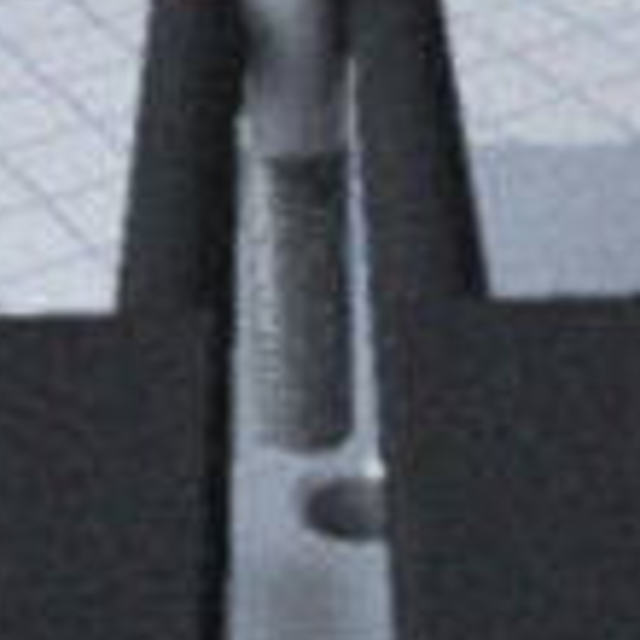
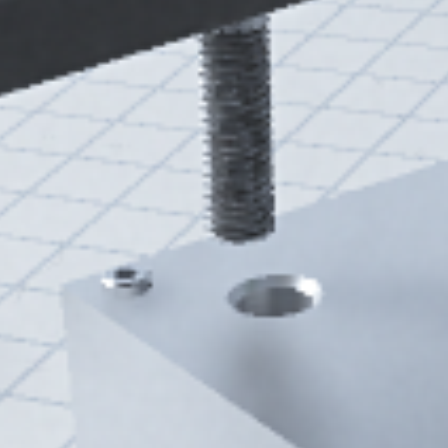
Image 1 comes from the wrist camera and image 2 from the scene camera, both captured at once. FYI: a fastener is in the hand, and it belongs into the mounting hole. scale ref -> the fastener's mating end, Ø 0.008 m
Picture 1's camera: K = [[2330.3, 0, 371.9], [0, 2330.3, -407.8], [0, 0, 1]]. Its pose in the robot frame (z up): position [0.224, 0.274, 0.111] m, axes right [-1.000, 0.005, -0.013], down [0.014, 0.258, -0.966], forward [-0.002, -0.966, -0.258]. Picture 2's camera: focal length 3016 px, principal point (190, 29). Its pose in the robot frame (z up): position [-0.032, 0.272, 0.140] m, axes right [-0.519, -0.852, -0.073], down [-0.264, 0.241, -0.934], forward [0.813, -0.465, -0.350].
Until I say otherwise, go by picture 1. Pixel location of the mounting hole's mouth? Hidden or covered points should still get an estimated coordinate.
(359, 498)
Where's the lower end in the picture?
(304, 433)
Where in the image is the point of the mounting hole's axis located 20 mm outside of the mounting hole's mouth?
(355, 268)
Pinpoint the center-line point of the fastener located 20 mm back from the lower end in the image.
(299, 192)
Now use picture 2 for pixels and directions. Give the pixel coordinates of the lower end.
(240, 231)
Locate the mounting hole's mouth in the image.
(274, 295)
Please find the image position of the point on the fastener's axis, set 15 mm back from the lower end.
(236, 103)
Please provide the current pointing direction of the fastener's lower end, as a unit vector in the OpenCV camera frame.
[0.04, 0.94, 0.33]
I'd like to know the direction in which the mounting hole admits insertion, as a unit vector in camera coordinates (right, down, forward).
[0.07, 0.93, 0.35]
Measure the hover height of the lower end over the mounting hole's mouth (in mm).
6.8
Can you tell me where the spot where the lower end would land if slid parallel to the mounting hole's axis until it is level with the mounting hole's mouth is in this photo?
(244, 286)
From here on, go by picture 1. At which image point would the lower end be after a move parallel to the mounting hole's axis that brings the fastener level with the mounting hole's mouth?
(305, 510)
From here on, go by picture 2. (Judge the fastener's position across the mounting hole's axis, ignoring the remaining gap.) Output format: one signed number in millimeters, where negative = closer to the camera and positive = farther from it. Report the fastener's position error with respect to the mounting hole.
2.8
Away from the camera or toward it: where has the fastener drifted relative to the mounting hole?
Away from it
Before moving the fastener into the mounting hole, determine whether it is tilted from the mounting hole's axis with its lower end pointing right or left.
Left
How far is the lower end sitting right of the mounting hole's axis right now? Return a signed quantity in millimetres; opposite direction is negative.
-3.3
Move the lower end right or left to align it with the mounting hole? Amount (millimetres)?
3.3 mm right
